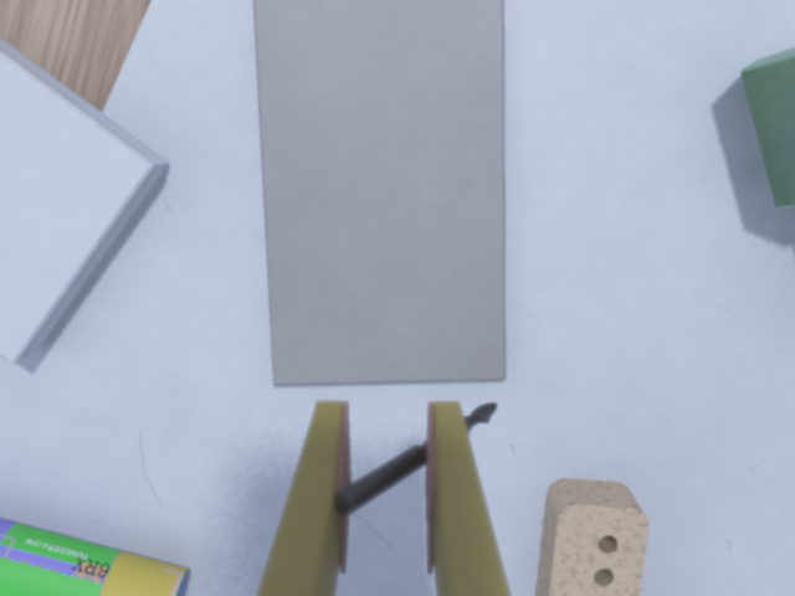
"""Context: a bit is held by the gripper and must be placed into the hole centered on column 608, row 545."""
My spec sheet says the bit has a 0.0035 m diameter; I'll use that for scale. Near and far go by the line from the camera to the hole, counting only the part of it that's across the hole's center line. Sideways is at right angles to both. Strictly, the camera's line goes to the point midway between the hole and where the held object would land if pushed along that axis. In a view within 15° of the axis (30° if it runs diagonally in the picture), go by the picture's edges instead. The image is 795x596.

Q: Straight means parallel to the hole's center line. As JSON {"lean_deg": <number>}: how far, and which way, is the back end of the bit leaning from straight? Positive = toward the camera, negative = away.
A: {"lean_deg": 13}
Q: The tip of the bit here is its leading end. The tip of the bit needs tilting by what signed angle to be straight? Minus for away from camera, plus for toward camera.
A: +13°
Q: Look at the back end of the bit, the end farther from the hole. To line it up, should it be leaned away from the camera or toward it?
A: Away
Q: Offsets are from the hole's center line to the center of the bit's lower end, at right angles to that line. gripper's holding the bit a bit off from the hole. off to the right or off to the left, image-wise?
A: to the left
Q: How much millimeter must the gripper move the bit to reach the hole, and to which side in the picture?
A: 10.5 mm to the right
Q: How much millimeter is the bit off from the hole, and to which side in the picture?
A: 10.5 mm to the left
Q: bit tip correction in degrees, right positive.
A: -27
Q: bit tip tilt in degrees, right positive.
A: 27
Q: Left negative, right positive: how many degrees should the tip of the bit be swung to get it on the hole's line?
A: -27°
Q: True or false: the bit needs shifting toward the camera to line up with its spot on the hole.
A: False
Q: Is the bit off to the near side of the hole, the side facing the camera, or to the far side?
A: near
